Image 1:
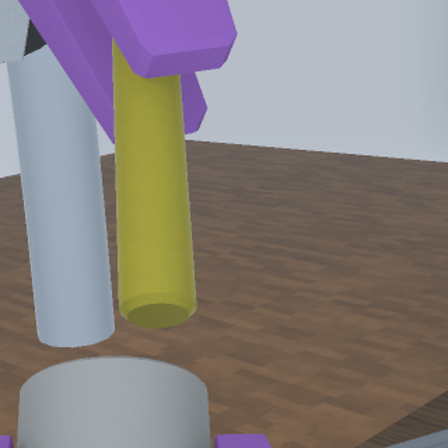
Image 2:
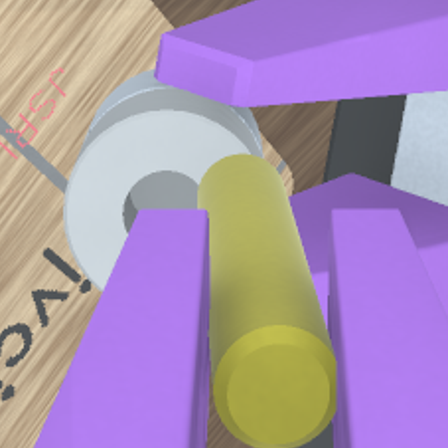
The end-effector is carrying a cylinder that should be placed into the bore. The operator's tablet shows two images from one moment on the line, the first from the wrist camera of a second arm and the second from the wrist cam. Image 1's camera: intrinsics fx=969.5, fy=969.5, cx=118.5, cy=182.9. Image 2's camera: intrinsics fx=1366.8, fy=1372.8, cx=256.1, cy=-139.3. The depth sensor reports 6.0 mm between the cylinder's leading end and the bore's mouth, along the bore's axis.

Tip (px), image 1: [158, 316]
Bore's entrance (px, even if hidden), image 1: [113, 392]
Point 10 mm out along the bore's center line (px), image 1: [113, 309]
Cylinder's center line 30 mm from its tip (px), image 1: [147, 89]
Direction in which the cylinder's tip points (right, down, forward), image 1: [0.02, 0.86, -0.52]
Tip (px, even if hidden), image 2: [241, 194]
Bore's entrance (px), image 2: [166, 213]
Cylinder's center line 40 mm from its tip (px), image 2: [277, 385]
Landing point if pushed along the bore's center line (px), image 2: [240, 177]
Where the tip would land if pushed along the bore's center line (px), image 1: [159, 368]
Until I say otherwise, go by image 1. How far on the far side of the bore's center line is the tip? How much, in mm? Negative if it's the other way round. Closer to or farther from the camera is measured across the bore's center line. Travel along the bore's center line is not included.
-6
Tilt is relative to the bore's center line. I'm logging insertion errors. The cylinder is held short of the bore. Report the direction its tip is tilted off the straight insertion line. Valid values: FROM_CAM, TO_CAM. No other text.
FROM_CAM
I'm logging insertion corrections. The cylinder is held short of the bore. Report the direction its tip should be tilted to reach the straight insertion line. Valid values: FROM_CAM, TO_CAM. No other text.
TO_CAM
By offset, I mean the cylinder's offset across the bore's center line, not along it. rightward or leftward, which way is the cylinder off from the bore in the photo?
rightward
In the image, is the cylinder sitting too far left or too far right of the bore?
Right
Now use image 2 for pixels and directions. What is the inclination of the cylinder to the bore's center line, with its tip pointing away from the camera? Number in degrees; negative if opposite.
-1
